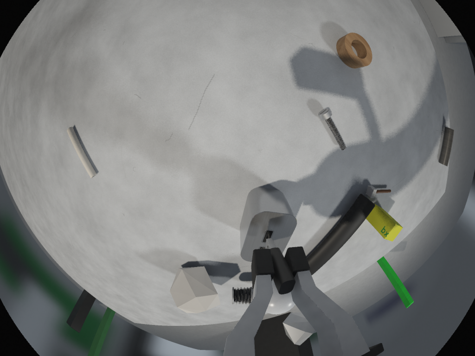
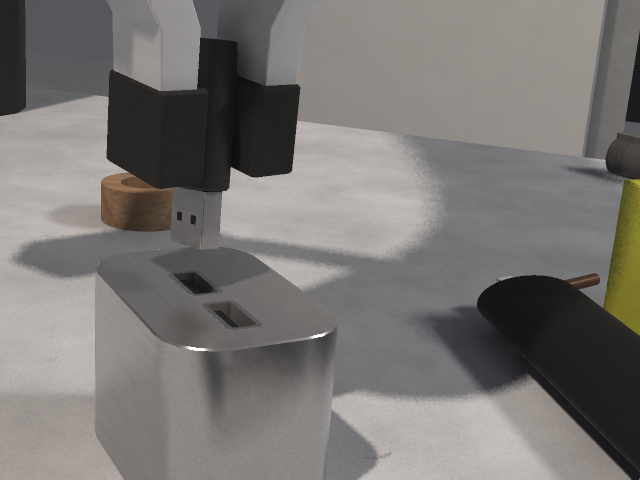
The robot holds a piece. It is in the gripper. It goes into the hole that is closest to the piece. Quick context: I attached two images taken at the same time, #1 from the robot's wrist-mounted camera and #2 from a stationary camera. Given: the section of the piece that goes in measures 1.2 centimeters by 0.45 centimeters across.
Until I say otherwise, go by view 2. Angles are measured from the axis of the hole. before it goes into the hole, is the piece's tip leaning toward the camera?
yes

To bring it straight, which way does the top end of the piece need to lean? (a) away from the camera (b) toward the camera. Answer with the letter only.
b

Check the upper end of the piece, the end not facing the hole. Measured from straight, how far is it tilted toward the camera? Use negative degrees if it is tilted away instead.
-8.9°
